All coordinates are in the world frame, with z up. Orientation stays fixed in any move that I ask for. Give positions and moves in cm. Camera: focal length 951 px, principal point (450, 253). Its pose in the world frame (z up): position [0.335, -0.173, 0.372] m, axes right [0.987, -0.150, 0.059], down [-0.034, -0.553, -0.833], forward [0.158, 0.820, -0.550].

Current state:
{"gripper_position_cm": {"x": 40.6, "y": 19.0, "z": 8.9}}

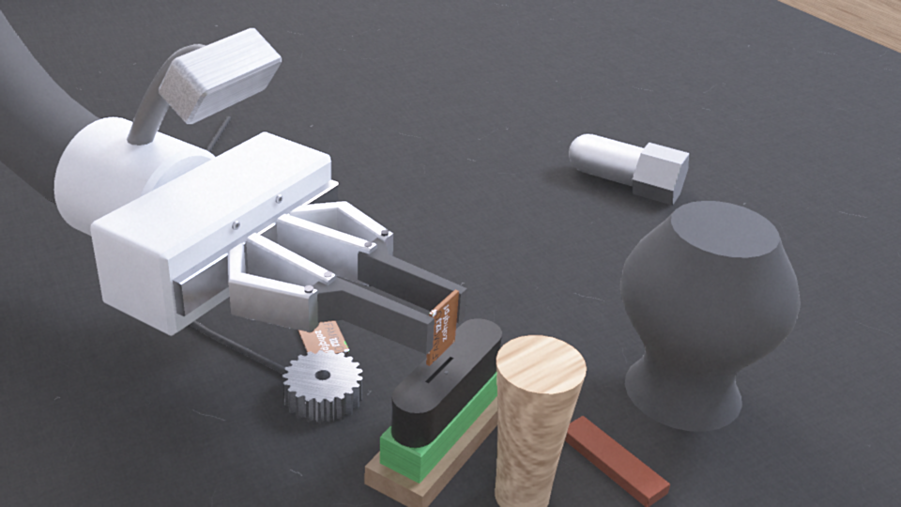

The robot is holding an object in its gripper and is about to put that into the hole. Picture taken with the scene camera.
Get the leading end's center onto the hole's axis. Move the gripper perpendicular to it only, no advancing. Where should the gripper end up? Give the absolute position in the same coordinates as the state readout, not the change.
{"x": 40.6, "y": 19.0, "z": 8.9}
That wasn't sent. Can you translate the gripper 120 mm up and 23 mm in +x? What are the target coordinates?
{"x": 42.9, "y": 19.0, "z": 20.9}
